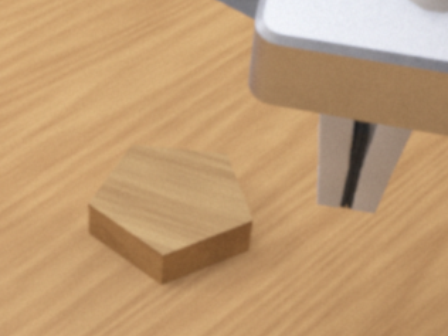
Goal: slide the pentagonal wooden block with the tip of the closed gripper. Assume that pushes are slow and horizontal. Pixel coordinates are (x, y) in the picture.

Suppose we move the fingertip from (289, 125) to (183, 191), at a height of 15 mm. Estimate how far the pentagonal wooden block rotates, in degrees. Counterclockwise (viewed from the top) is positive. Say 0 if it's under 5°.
8
